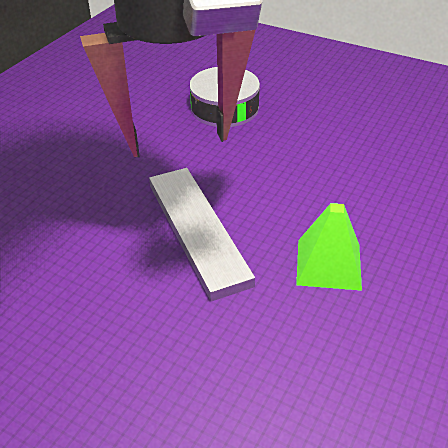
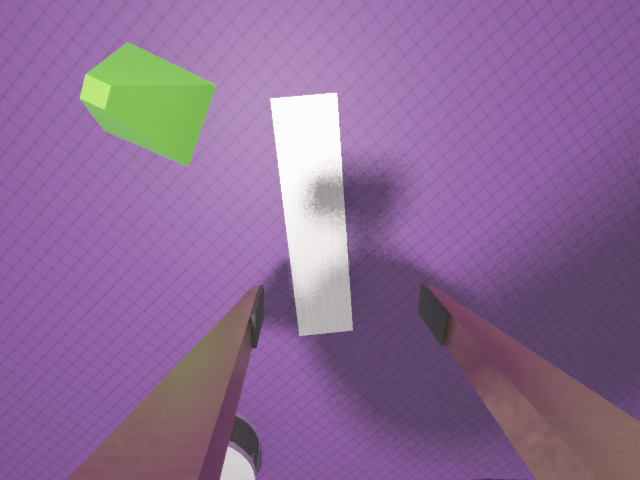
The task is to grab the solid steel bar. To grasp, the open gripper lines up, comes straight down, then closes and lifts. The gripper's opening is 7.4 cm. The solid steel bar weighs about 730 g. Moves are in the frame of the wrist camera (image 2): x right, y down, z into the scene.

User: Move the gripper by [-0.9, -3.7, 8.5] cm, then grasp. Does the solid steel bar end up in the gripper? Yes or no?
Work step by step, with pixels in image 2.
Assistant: Open fingertips: [272, 227] and [372, 228]
Their height above the table: 0.6 cm
Way in: clear.
The fingers overlap it by 0.7 cm from their tips.
Width at the pads: 4.3 cm
Once gripped, the pads press on it about 5° from head-on.
Weight: about 730 g
Center of mass: [315, 225], 0.2 cm horizontally from the middle of where it's gripped
The pads can hold that.
Answer: Yes

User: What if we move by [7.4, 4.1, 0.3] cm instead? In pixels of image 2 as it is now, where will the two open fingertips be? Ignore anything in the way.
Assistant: [420, 382] and [568, 379]

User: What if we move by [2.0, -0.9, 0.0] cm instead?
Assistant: [307, 280] and [460, 279]
